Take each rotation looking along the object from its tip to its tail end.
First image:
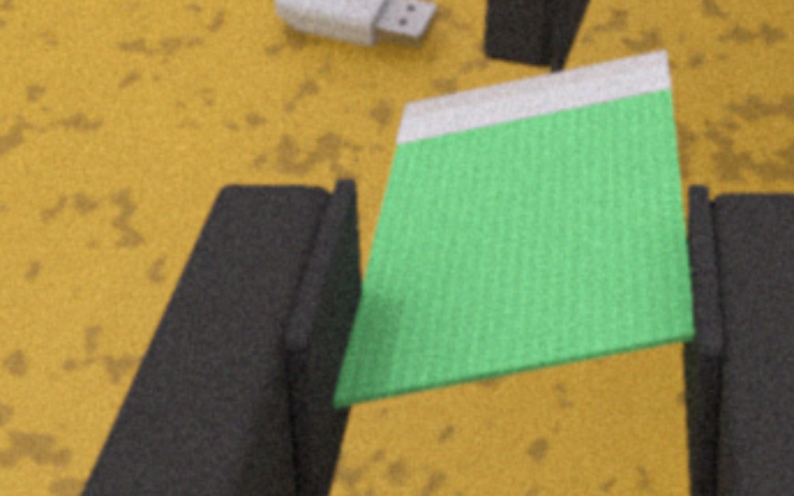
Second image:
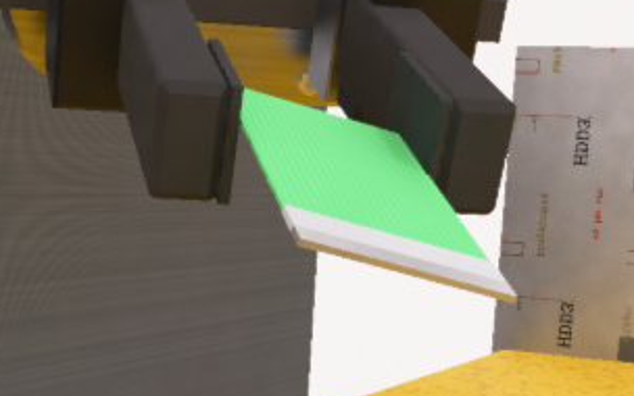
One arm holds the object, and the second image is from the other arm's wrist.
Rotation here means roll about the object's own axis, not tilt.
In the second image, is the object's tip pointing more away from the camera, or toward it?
toward

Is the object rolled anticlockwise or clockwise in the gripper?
clockwise
